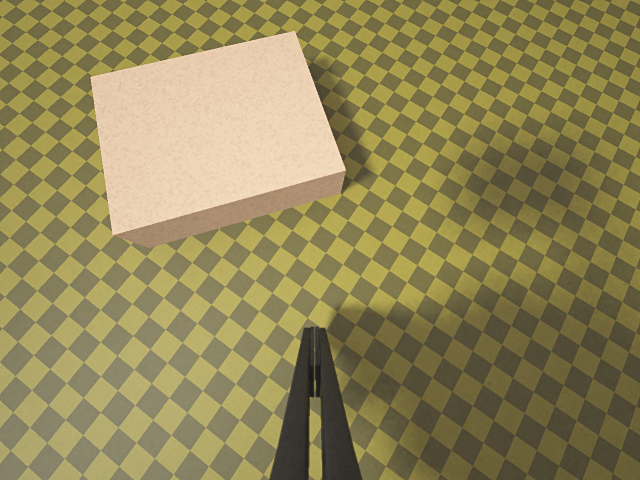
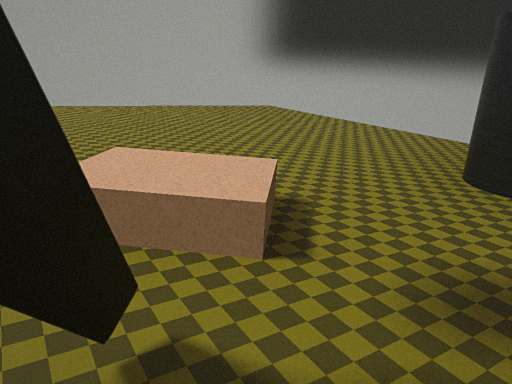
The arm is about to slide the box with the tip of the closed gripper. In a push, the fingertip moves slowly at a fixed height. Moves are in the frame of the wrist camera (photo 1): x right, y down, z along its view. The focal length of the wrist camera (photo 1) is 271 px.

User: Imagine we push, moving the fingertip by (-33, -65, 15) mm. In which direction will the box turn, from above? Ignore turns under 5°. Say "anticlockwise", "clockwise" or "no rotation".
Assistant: no rotation

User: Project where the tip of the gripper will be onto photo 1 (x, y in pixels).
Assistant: (235, 170)

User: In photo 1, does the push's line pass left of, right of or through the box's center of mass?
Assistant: Through it

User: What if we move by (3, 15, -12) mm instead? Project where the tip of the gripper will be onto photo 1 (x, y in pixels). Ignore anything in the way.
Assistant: (324, 405)

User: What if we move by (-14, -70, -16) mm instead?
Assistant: (267, 123)

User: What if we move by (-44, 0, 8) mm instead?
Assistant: (201, 334)

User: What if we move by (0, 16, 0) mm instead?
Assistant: (314, 386)
